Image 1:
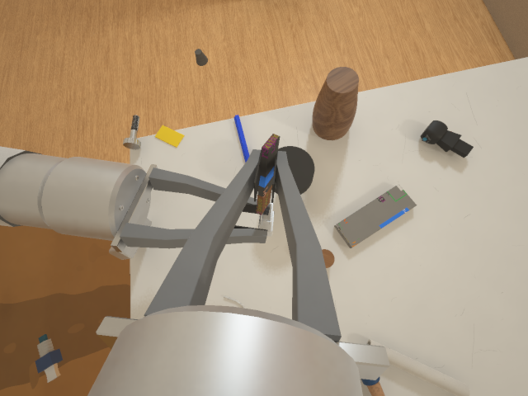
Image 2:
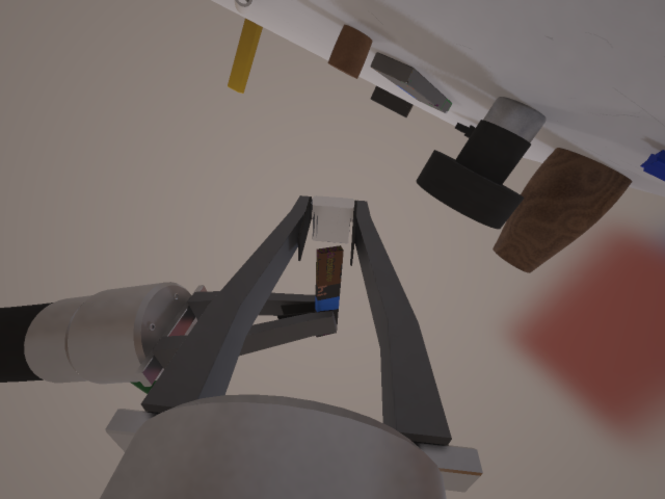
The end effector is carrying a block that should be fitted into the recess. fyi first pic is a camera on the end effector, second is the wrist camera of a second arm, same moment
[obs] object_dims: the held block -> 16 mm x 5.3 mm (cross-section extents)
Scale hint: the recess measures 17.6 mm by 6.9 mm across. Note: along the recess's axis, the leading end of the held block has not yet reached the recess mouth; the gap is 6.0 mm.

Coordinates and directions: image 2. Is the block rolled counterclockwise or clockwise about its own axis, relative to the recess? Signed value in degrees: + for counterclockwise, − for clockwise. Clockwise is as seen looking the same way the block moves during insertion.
-23

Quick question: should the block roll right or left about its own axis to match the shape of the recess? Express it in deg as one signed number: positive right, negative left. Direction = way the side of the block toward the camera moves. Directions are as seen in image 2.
-23

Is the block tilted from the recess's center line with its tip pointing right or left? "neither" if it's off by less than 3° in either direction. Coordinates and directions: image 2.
neither

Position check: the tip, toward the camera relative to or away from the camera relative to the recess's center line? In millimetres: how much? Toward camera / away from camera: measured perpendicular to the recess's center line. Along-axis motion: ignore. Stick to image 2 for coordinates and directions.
3.4 mm toward

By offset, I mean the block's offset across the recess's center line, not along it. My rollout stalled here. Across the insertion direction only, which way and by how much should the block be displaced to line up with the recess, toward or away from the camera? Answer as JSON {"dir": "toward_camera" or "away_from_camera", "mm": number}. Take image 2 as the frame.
{"dir": "away_from_camera", "mm": 3.4}

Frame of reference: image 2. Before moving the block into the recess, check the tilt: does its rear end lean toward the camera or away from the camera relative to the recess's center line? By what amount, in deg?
4° away

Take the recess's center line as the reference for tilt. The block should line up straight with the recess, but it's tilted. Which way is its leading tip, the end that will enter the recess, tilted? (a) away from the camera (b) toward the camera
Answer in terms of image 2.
b

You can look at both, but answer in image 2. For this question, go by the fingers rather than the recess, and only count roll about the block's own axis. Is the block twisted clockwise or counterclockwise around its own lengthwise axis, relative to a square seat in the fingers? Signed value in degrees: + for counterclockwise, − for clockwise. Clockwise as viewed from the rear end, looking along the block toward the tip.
-23
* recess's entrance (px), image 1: (266, 211)
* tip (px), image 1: (263, 207)
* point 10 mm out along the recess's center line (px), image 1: (266, 205)
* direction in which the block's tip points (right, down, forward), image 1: [-0.07, 0.58, 0.81]
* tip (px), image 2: (330, 249)
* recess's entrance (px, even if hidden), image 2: (330, 238)
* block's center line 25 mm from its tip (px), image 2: (328, 280)
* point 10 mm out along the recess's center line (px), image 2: (330, 251)
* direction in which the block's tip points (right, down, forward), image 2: [0.05, -0.81, -0.58]
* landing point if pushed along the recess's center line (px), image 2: (330, 240)
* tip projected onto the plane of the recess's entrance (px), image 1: (262, 211)
